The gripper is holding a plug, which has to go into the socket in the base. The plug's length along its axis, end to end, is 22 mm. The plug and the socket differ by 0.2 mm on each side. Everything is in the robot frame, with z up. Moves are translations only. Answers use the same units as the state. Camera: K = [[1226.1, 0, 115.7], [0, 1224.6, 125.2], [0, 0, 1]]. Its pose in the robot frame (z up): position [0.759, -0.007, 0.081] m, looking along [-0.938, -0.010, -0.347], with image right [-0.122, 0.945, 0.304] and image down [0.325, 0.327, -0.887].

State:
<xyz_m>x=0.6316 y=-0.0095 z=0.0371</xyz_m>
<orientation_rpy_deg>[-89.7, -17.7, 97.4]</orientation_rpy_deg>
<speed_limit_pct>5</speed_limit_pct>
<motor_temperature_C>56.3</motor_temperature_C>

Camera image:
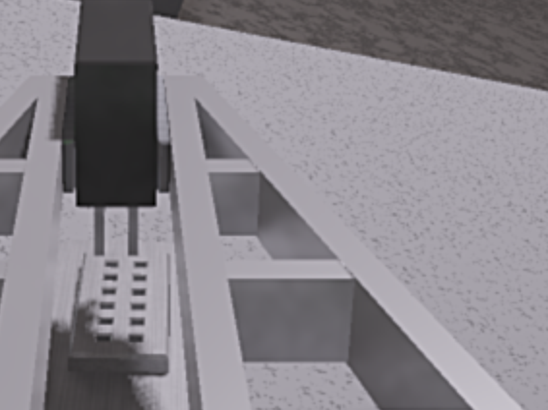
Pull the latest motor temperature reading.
56.3 C
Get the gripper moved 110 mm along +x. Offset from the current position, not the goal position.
x=0.1100 y=0.0000 z=0.0000
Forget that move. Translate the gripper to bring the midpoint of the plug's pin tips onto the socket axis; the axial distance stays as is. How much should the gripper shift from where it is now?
x=-0.0037 y=0.0003 z=0.0002
